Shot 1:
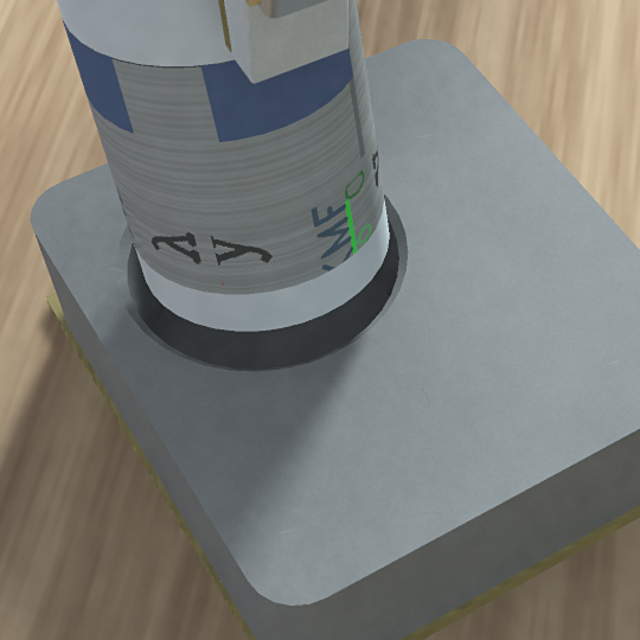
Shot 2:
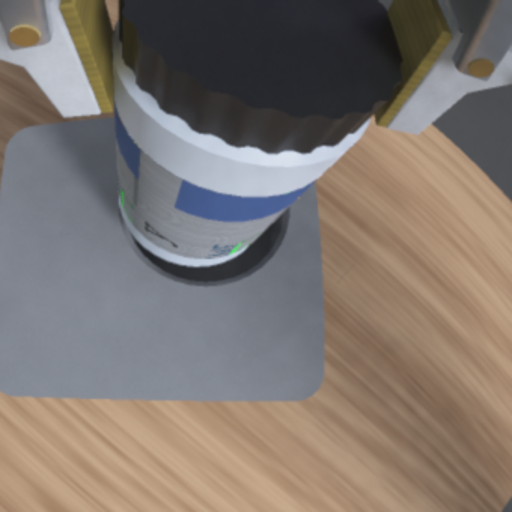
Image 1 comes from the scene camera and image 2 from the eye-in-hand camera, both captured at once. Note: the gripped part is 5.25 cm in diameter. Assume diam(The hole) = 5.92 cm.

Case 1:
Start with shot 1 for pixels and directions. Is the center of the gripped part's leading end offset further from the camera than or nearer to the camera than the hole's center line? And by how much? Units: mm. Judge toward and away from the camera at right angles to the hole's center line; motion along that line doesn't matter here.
nearer, 4 mm
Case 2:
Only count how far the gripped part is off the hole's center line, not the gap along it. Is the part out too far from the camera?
No
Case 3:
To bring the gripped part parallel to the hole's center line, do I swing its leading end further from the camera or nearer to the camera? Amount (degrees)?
further, 8.5 degrees
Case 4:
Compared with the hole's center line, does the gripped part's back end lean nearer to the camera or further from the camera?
further
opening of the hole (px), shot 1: (263, 254)
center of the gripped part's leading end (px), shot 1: (268, 251)
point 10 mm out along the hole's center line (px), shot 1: (257, 223)
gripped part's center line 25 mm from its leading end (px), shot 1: (246, 157)
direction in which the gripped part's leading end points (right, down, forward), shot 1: [0.04, 0.66, 0.75]
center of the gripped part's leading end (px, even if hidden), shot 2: (193, 196)
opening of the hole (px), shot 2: (204, 202)
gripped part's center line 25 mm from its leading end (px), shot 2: (205, 165)
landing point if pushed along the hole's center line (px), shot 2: (193, 201)
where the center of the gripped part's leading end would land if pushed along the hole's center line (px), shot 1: (270, 267)
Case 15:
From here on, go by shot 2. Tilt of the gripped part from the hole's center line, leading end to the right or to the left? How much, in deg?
left, 8.9 degrees
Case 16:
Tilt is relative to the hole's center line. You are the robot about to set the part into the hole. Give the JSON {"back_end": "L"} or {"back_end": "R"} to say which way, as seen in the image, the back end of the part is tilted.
{"back_end": "R"}
